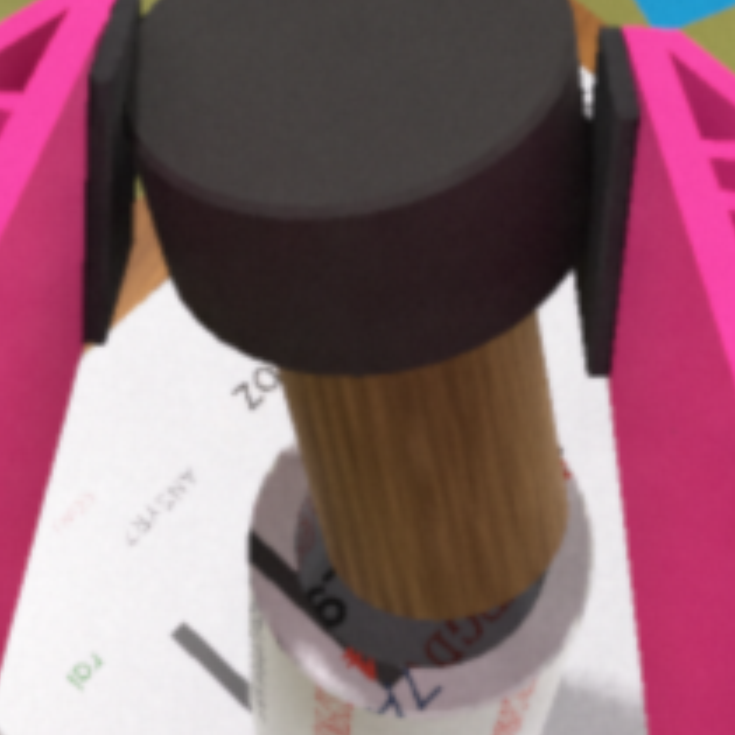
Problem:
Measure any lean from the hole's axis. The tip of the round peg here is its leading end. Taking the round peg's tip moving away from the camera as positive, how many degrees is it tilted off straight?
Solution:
-16°
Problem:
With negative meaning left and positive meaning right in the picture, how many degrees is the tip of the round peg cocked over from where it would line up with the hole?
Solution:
14°
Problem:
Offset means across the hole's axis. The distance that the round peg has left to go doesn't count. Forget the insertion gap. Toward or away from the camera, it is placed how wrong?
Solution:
Too far away from the camera
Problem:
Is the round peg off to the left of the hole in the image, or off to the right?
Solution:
It's off to the right.
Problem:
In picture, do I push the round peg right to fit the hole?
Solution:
No
